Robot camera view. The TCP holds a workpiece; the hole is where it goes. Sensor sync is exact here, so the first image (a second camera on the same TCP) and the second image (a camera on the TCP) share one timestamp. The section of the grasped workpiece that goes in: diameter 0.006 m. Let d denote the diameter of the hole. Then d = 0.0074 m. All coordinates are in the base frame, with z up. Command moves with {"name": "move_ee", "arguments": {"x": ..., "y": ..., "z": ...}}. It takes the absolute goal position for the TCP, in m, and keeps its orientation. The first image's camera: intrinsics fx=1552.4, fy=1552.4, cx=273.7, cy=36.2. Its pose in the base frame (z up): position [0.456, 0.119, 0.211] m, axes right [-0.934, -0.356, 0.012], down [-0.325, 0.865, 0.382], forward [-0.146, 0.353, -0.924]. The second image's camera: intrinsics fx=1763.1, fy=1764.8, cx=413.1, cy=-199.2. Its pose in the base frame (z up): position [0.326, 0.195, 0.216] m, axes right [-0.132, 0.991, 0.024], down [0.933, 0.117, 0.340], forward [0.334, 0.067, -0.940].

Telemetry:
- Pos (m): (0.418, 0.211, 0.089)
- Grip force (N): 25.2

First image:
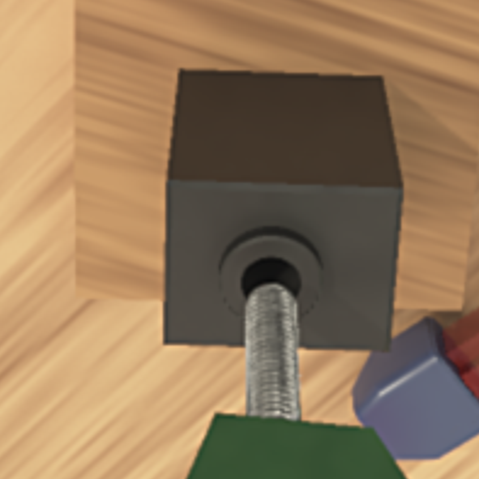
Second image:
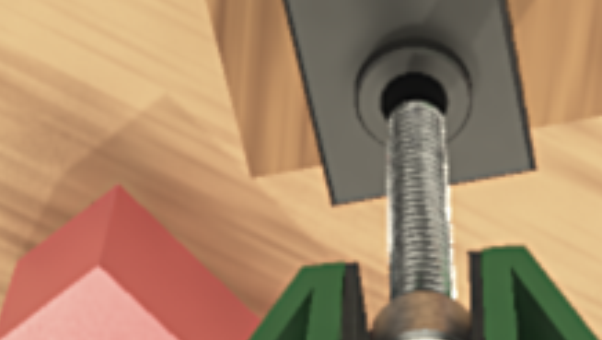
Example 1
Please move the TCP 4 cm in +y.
{"name": "move_ee", "arguments": {"x": 0.418, "y": 0.251, "z": 0.089}}
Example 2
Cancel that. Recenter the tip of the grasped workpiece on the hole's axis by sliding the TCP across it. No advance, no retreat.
{"name": "move_ee", "arguments": {"x": 0.418, "y": 0.211, "z": 0.089}}
